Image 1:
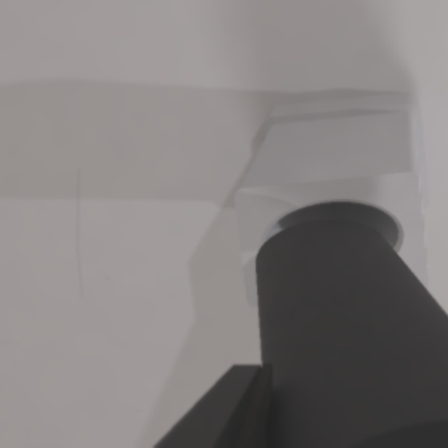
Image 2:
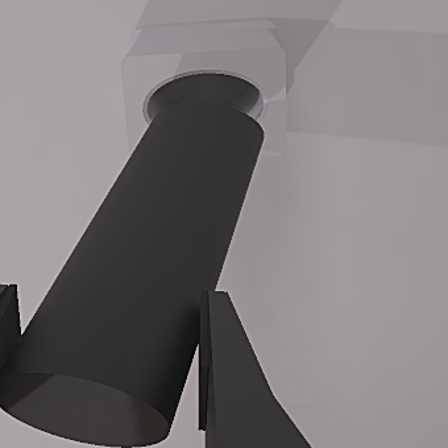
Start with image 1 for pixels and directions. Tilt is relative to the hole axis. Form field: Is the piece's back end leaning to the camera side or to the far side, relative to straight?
The back end leans 17° to the camera side.

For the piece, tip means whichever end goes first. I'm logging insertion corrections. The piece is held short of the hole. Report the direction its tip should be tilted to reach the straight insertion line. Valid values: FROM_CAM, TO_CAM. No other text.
TO_CAM

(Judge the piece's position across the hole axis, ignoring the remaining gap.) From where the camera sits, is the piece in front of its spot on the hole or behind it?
in front

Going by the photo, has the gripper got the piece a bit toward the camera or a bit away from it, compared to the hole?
A bit toward the camera, 2.5 mm.

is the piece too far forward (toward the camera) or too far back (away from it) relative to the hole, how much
too far forward, 2.5 mm

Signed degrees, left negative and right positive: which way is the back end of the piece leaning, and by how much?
+9°

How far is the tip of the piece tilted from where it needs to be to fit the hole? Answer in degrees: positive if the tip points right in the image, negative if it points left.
-9°

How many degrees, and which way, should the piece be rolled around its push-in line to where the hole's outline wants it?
6° counterclockwise.

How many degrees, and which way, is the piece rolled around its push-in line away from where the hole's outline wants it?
6° clockwise.

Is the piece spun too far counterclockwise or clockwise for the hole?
Clockwise

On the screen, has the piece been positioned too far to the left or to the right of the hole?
It has been positioned too far to the left.

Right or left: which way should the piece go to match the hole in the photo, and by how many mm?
Right, 1.1 mm

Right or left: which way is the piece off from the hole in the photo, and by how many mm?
Left, 1.1 mm
